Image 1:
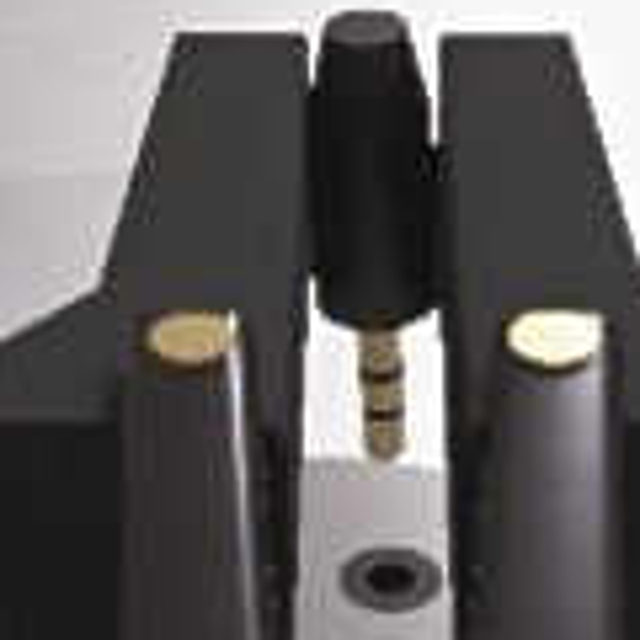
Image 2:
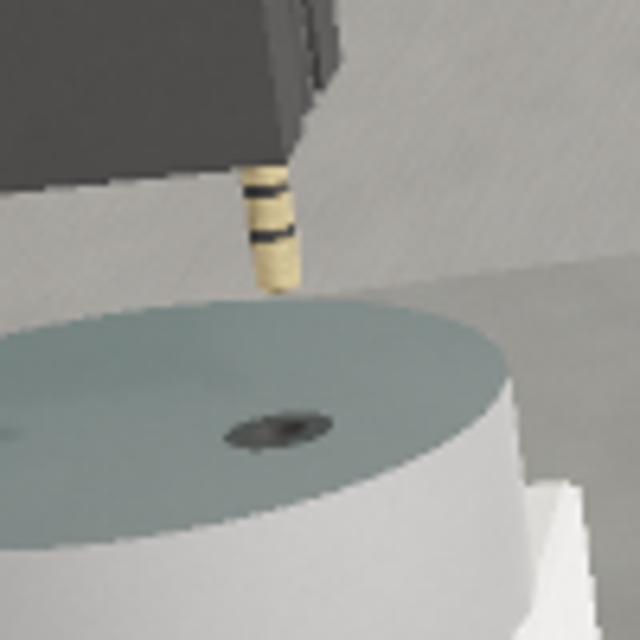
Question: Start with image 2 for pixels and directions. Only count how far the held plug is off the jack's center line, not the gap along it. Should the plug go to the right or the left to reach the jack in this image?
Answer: The left

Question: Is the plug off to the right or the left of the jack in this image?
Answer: The right
